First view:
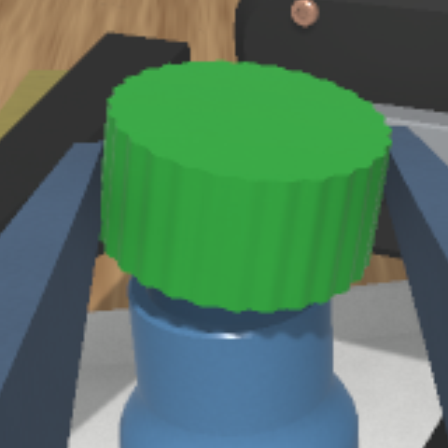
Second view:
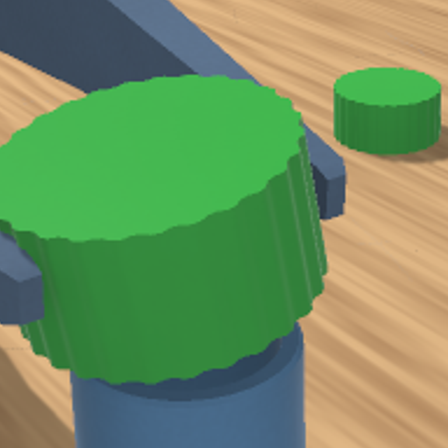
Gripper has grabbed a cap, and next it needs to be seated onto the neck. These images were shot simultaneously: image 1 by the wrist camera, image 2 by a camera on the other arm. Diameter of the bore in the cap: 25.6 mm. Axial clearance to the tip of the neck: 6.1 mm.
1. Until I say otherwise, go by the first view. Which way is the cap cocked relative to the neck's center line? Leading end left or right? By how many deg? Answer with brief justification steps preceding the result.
Leading end at (234, 236)
10 mm back along its center line: (244, 159)
If it were straight, that would be at (230, 158)
The difference has a component of 14.8 px right
At about 9.0 px/mm, that's 14.8 / 9.0 = 1.6 mm
Its back end leans asin(1.6 / 10) = 9° that way, so its leading end points left
Final answer: Left, 9°
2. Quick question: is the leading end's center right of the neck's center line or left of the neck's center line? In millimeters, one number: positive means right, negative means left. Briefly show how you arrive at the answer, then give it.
Leading end at (234, 236), neck at (229, 278)
Gap along the axis ≈ 6.1 mm
Pushed straight on, it lands at (237, 281)
Its miss has a component of 7.8 px right
Scale that way ≈ 8.56 px/mm
Offset = 7.8 / 8.56 = 0.9 mm
Final answer: 0.9
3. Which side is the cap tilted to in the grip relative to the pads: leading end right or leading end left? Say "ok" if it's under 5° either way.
Left
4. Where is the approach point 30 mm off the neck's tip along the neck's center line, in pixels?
(214, 39)
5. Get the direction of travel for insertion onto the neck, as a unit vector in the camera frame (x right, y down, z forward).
[0.05, 0.96, 0.29]
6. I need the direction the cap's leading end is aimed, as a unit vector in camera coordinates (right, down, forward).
[-0.11, 0.95, 0.30]
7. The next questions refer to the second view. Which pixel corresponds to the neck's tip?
(184, 335)
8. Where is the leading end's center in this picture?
(170, 283)
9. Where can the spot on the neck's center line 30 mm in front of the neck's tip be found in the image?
(171, 58)
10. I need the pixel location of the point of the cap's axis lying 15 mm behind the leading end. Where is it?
(140, 153)
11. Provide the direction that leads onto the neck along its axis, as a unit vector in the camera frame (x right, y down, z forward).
[0.06, 0.93, 0.35]
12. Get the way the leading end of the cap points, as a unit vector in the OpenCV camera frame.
[0.21, 0.89, 0.41]
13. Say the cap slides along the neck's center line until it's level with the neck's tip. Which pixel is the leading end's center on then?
(173, 335)
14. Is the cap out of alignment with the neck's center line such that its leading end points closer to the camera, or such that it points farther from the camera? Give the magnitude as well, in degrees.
Farther, 4°
